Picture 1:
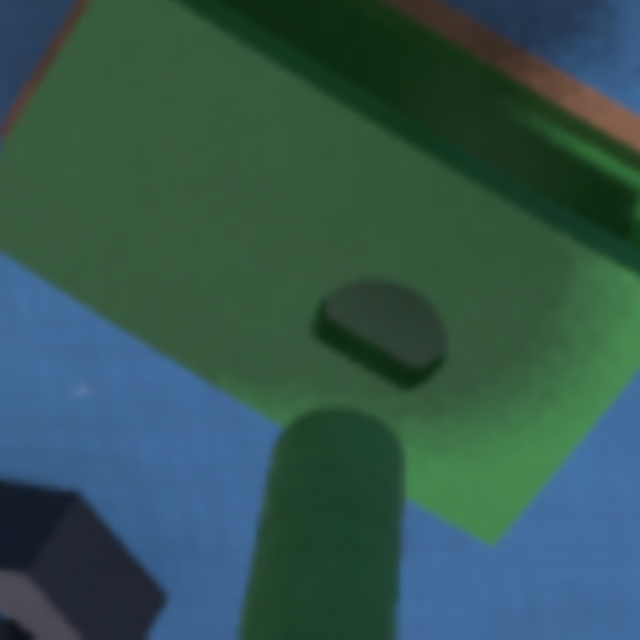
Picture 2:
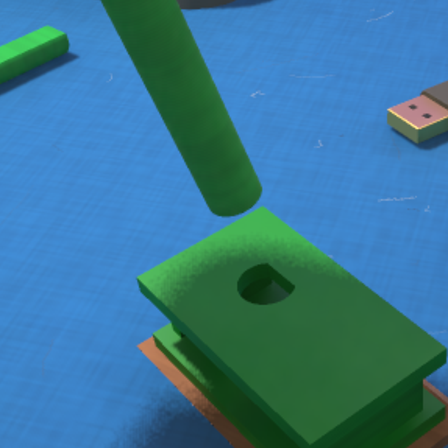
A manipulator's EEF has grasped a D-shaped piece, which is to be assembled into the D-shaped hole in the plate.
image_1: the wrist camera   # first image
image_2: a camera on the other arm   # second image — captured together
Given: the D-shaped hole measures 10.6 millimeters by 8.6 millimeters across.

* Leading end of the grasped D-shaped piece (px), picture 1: (338, 463)
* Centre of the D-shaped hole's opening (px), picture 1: (379, 337)
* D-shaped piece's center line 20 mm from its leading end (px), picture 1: (320, 605)
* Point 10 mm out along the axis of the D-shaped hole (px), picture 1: (349, 403)
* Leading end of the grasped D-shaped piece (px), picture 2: (235, 197)
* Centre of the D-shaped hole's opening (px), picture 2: (266, 283)
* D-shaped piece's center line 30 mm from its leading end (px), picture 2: (162, 47)
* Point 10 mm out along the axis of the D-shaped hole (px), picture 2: (260, 241)
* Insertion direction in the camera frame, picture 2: [0.07, 0.71, 0.70]
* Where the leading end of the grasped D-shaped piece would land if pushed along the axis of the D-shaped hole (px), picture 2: (251, 290)
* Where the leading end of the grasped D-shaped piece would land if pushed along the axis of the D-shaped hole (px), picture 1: (403, 315)
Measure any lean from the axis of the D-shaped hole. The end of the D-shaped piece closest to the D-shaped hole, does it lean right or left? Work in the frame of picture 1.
It leans left.
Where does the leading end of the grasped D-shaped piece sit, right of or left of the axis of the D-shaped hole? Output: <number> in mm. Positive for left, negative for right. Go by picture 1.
-1.0
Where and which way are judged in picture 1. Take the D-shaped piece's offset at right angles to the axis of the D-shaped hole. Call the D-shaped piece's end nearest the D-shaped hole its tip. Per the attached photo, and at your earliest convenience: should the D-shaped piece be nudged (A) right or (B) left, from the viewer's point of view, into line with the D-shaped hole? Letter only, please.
B
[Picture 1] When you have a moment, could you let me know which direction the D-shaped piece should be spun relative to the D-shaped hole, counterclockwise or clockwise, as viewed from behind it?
Clockwise
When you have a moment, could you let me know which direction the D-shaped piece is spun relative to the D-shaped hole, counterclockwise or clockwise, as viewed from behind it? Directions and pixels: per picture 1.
Counterclockwise
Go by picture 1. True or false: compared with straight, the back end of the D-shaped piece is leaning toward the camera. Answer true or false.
true
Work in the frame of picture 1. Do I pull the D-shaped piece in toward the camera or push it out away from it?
Push it out away from the camera, 2.8 mm.
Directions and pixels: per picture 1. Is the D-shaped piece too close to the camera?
Yes.
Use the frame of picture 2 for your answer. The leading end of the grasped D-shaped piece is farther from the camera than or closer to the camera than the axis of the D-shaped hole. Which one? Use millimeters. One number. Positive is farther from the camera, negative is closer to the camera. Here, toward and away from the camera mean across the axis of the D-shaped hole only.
-1.1
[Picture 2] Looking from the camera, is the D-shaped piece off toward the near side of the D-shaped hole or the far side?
Near side
